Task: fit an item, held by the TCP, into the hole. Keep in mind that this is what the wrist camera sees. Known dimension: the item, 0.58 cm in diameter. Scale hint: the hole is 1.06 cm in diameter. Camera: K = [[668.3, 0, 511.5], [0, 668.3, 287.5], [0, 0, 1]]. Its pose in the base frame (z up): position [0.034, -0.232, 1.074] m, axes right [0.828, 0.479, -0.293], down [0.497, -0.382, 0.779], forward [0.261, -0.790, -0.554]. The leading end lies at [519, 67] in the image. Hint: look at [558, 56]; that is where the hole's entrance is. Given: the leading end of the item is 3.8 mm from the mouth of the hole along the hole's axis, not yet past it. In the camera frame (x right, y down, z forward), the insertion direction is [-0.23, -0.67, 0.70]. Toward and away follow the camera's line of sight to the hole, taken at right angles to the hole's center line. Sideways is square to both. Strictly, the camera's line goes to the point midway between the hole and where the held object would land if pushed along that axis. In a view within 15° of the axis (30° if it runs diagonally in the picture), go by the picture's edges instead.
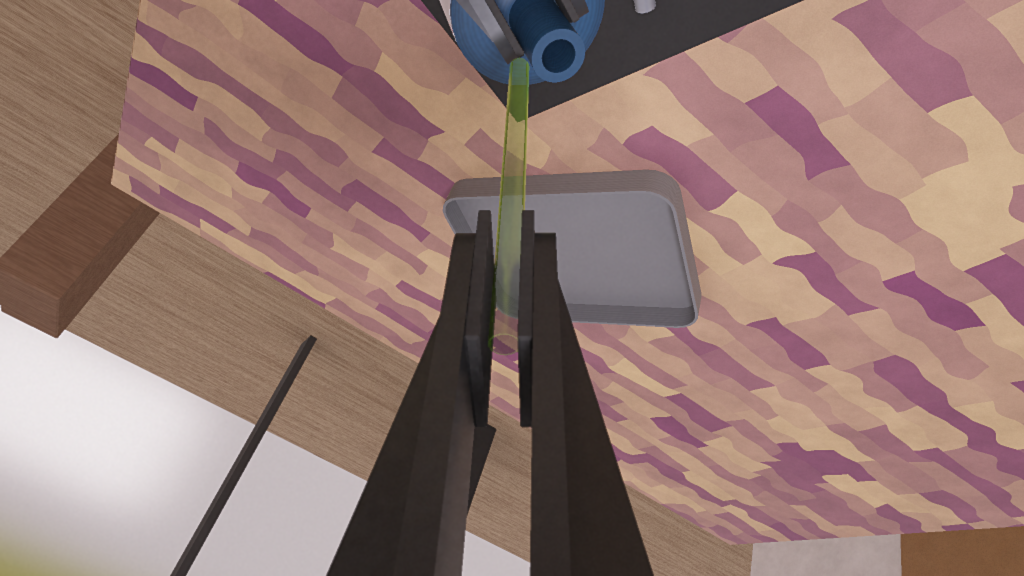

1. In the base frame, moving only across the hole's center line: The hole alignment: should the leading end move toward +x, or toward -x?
+x
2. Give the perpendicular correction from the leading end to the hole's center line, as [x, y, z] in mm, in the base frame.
[9.9, 5.4, -6.6]
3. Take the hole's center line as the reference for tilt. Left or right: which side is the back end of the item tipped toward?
Left
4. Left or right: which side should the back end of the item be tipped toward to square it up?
Right
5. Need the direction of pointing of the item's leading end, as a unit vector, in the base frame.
[-0.13, -0.30, -0.95]
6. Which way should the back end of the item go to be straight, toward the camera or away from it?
Away from the camera, by 8°.
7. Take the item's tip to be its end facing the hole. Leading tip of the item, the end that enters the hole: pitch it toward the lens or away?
Toward the lens
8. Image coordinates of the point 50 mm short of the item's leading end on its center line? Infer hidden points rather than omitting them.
[514, 159]
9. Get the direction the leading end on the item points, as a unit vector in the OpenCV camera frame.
[0.03, -0.69, 0.73]
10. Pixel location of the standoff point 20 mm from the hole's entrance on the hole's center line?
[578, 86]
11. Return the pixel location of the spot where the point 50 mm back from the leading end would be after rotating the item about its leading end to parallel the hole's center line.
[567, 157]
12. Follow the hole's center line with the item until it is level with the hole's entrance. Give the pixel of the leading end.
[516, 61]
